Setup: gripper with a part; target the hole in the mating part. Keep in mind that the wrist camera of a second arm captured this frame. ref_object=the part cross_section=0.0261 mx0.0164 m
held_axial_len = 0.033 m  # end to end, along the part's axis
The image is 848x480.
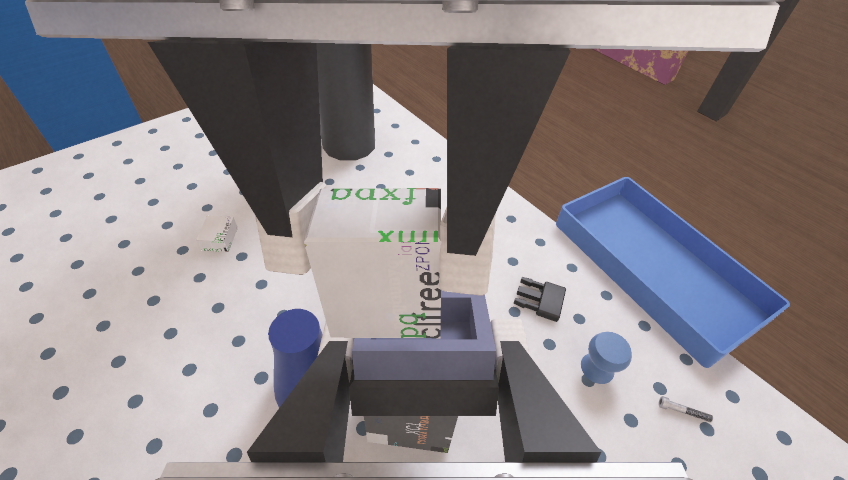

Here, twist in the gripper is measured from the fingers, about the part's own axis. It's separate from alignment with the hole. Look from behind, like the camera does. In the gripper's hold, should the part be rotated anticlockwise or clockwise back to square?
It should be rotated clockwise by 10 degrees.
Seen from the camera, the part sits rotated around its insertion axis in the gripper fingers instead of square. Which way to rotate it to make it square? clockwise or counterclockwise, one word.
clockwise
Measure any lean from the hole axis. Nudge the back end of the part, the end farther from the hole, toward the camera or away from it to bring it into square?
Away from it
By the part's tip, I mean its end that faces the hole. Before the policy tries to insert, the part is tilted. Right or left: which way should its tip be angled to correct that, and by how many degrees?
Left, 2 degrees
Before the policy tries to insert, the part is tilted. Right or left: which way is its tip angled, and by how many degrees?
Right, 2 degrees
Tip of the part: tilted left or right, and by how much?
Right by 2°
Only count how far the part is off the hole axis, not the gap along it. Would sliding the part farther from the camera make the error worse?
No
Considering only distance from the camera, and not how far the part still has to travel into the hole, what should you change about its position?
Move it farther from the camera
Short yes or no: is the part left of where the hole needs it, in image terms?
Yes
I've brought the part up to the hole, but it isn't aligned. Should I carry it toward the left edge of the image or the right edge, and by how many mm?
The right edge, 9.6 mm
